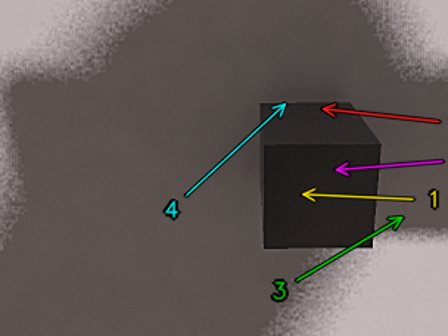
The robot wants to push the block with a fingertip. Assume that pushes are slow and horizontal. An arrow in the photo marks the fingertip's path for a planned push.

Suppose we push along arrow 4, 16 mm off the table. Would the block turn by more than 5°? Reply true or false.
true
